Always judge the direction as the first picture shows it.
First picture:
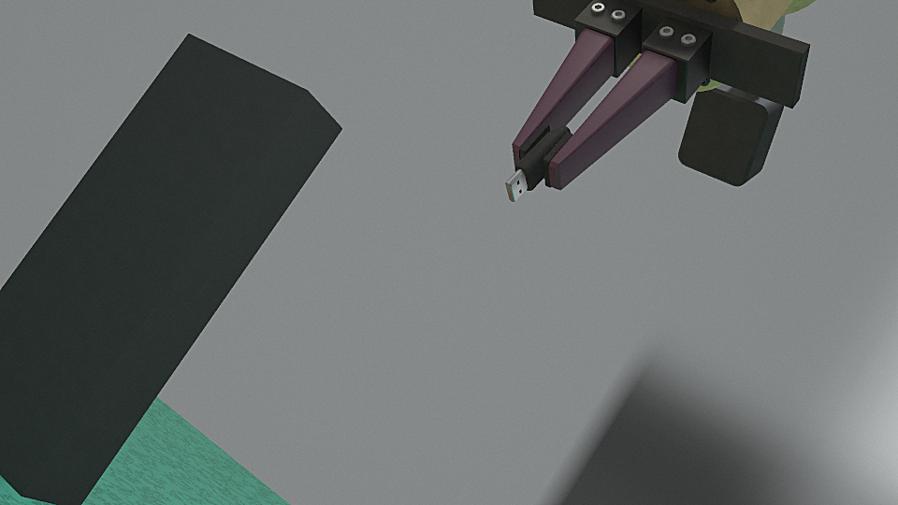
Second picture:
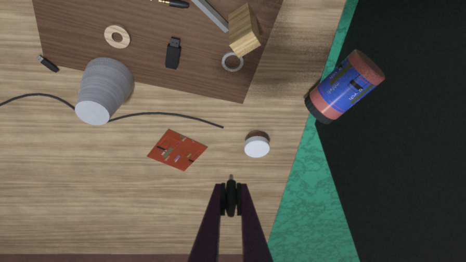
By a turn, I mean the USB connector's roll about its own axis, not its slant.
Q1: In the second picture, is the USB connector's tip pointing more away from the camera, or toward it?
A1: away
